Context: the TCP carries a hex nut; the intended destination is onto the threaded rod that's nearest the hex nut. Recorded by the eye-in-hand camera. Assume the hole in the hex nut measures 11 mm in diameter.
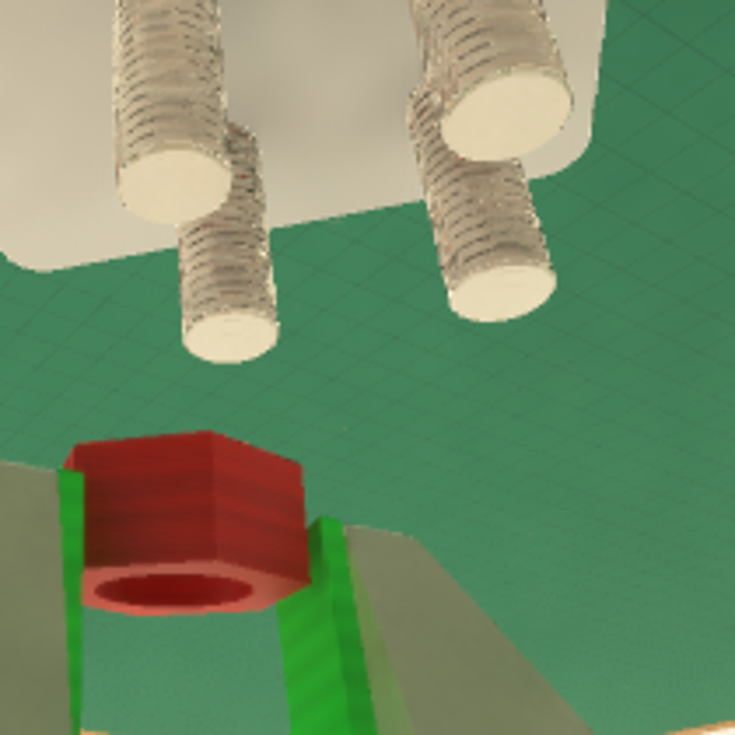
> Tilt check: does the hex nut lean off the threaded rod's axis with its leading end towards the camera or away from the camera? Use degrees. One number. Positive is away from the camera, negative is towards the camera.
-8

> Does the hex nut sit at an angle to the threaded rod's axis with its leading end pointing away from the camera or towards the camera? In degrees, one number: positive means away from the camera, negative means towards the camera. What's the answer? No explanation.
-8

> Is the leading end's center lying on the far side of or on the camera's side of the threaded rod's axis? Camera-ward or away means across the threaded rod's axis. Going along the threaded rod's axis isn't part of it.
Far side

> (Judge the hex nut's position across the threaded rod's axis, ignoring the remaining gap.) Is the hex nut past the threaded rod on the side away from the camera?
Yes
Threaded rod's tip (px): (173, 188)
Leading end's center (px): (171, 472)
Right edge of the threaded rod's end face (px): (231, 185)
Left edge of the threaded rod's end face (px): (116, 191)
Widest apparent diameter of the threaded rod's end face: 115 px
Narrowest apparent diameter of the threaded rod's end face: 77 px
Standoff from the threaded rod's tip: 25.0 mm
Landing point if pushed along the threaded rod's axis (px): (162, 206)
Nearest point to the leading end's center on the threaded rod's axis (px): (185, 458)
